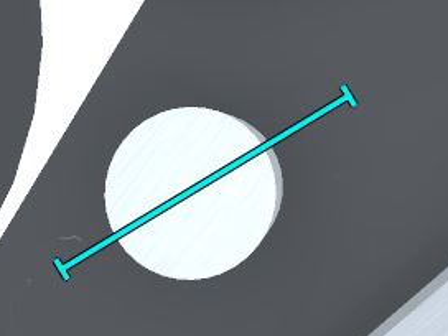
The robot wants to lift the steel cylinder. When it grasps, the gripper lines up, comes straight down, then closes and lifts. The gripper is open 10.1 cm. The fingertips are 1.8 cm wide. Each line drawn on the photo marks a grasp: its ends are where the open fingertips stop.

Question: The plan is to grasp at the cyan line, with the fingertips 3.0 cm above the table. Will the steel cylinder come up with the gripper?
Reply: Yes.
